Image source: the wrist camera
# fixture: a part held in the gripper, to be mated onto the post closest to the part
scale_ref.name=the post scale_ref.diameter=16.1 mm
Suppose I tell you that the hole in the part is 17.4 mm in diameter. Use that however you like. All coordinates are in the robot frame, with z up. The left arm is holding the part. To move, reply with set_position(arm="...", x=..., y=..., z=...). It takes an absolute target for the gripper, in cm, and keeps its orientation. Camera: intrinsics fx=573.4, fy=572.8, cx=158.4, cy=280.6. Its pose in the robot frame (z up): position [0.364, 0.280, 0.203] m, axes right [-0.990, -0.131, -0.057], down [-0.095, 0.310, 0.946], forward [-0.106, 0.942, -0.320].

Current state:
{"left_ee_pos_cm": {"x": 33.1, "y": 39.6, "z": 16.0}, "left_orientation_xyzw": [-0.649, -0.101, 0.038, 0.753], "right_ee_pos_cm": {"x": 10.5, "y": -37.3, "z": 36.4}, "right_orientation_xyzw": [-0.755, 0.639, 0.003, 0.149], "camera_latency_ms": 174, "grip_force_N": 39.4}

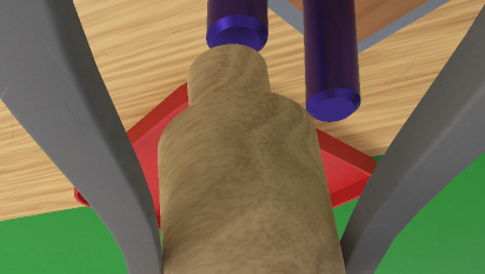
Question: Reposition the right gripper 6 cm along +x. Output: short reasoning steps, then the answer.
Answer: Now at {"x": 10.5, "y": -37.3, "z": 36.4}
Move by {"x": 6.0, "y": 0.0, "z": 0.0}
x: 10.5 + 6.0 = 16.5
y: -37.3 + 0.0 = -37.3
z: 36.4 + 0.0 = 36.4
So: set_position(arm="right", x=16.5, y=-37.3, z=36.4)
